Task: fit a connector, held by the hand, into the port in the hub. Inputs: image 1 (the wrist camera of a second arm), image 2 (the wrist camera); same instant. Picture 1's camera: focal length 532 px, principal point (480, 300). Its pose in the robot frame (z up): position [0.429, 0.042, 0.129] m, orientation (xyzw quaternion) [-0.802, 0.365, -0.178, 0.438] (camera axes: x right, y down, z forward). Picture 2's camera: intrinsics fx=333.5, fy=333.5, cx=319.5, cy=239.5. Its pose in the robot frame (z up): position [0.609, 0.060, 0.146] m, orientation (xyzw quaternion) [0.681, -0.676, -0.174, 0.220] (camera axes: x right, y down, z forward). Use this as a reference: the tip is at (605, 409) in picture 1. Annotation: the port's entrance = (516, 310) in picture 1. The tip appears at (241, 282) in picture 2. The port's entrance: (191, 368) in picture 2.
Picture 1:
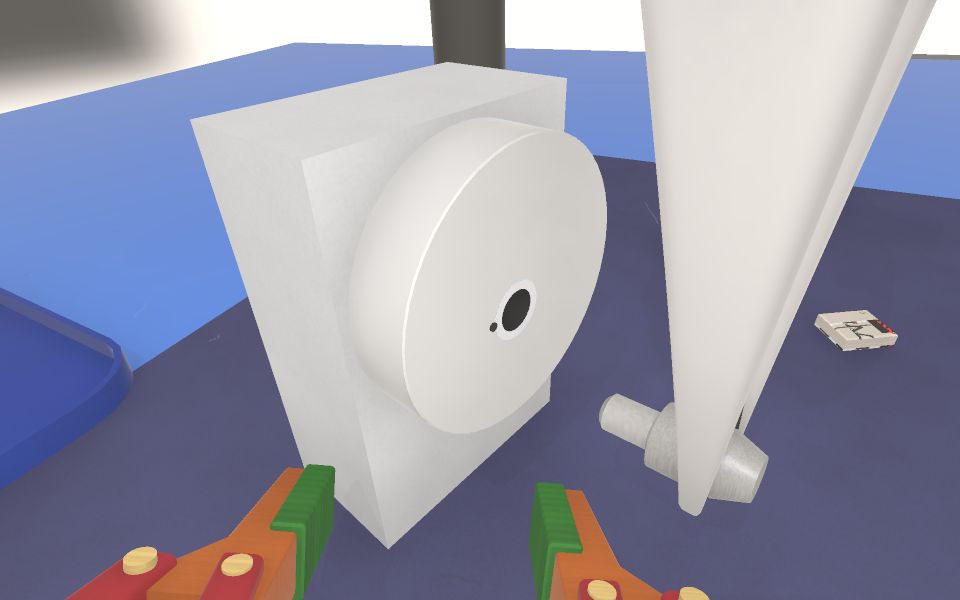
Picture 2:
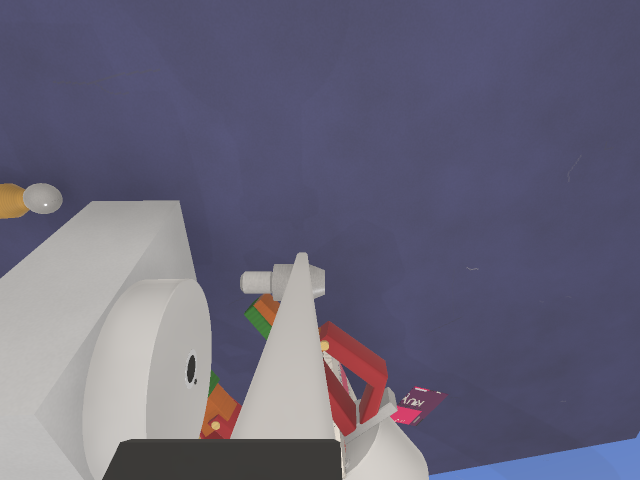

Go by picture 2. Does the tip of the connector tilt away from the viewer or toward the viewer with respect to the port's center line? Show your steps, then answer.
If it were straight, the connector would be seen about 80° from end-on
It's seen about 77° from end-on
Its rear end leans 80 - 77 = 3° toward the viewer, so its tip points away from the viewer
Answer: away
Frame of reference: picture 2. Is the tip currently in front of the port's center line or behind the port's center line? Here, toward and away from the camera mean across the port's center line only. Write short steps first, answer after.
Picture 2: tip at (241, 282), port at (191, 368)
Picture 1: tip at (605, 409), port at (516, 310)
Let g be the gap along the axis, d the offset away from picture 2's camera, and s the offset downward in picture 2
s ≈ -32.7 mm
In picture 2 it looks 16.9 mm out along the axis: 0.96 g + 0.28 d + 0.03 s = 16.9
In picture 1 it looks 12.8 mm across the axis (down is positive): 1.0 d - 0.07 s = 12.8
Solving: g = 15.6 mm, d = 10.5 mm
Answer: behind
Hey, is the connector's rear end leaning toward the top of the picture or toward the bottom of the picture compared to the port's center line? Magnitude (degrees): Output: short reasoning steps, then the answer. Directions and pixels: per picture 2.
Tip at (241, 282)
30 mm back along its center line: (312, 282)
If it were straight, that would be at (312, 281)
The difference has a component of 1.8 px toward the bottom of the picture
At about 2.34 px/mm, that's 1.8 / 2.34 = 0.8 mm
Its rear end leans asin(0.8 / 30) = 2° that way, so its tip points toward the top of the picture
Answer: down, 2°
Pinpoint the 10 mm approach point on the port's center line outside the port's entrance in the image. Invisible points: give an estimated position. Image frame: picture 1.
(555, 328)
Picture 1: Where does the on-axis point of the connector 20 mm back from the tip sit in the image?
(686, 446)
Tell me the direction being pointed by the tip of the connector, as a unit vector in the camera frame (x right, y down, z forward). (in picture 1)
[-0.75, -0.29, 0.59]
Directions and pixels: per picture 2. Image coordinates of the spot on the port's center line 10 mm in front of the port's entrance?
(218, 367)
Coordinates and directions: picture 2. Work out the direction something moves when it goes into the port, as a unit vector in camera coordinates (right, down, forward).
[-1.00, 0.01, -0.06]
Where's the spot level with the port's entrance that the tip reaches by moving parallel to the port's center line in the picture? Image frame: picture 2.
(204, 283)
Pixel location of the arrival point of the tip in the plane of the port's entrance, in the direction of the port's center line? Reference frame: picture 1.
(552, 380)
